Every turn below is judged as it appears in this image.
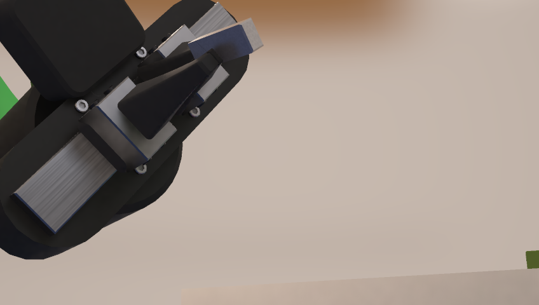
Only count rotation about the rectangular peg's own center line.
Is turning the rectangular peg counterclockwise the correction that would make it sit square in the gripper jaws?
yes

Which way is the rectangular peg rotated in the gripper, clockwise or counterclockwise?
clockwise
